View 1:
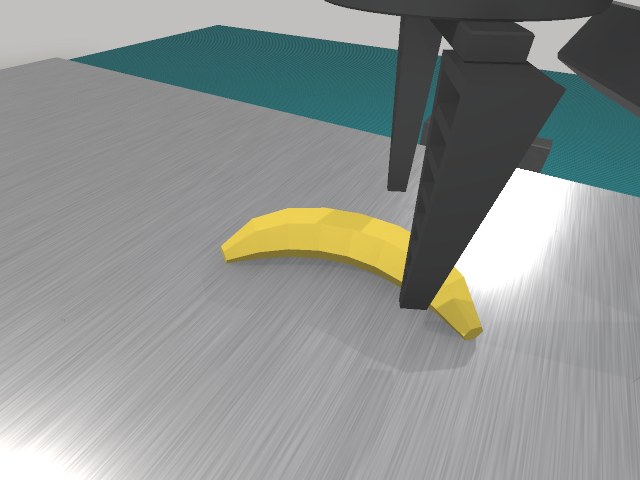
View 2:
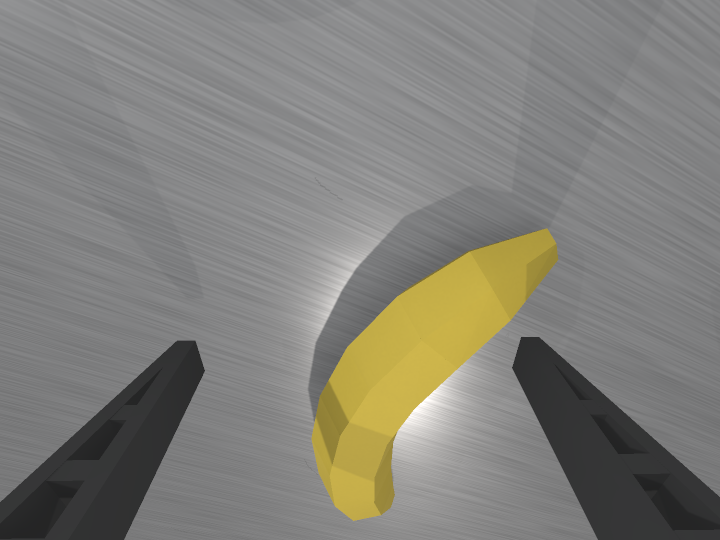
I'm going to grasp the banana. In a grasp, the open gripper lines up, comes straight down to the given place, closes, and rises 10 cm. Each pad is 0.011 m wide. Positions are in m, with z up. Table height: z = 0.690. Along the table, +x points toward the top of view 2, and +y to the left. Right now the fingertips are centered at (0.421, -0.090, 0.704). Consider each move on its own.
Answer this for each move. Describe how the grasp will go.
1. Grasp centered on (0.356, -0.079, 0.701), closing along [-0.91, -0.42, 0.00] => It slips out as the fingers close.
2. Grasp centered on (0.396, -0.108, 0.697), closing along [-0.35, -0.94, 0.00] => It's held firmly, and lifts cleanly.
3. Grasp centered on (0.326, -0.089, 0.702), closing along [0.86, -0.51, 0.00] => A finger catches its edge, and pushes it aside.
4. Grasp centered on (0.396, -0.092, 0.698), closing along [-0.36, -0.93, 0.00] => It's held firmly, and lifts cleanly.
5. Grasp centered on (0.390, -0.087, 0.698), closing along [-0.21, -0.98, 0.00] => It's held firmly, and lifts cleanly.
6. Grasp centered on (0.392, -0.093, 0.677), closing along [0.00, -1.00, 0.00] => A finger hits the table on the way in.
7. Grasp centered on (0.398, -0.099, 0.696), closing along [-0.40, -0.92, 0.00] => It's held firmly, and lifts cleanly.
